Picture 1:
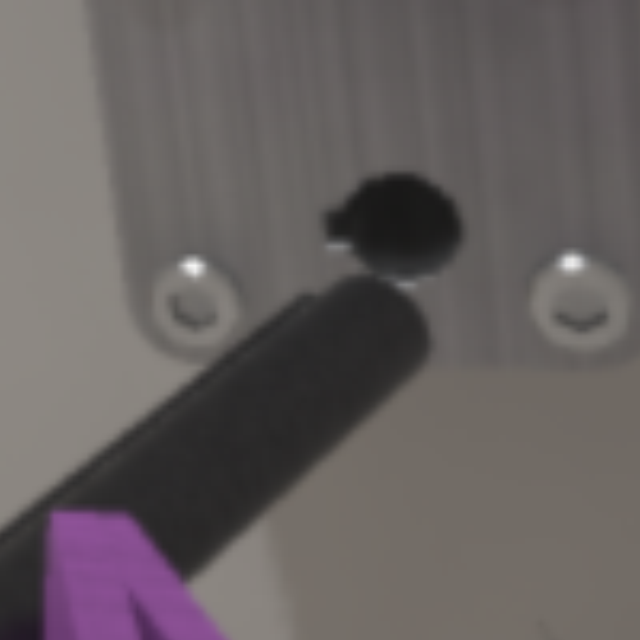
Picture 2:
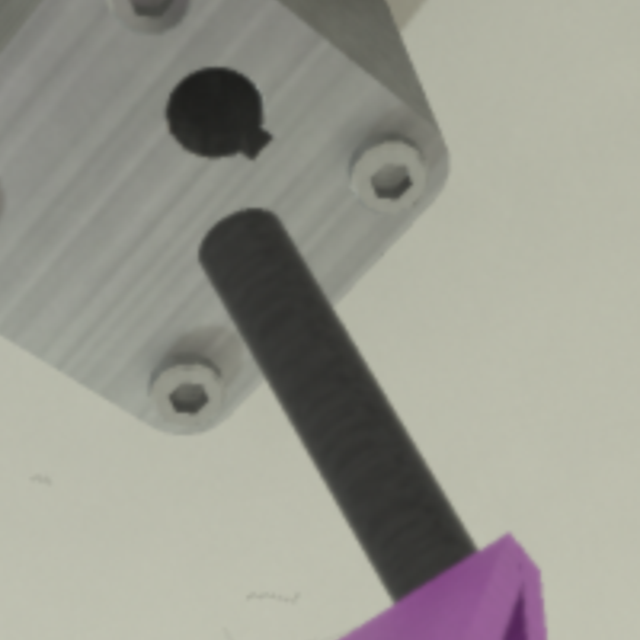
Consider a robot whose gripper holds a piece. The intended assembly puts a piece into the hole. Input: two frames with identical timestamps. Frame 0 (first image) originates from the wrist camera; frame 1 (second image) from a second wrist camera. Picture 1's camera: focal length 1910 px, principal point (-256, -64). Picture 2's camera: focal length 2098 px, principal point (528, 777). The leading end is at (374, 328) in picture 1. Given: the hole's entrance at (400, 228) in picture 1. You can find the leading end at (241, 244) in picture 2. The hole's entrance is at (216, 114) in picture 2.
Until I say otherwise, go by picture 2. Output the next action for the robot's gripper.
Tilt the piece's back end 12.1 degrees left and 16.8 degrees closer to the camera, pivoting on its leading end. Twist it 11.3 degrees counterclockwise, as seen from its back end. Shift the piece 0.8 mm right and 0.6 mm closer to the camera. Then slide it straight in.
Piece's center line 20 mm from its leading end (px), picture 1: (209, 469)
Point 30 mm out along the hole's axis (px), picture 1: (359, 422)
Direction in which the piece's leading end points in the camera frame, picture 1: [0.68, -0.24, 0.69]
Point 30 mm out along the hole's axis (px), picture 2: (270, 313)
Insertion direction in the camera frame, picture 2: [-0.23, -0.70, 0.67]
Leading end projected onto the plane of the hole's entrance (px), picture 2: (208, 122)
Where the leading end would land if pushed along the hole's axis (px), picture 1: (399, 215)
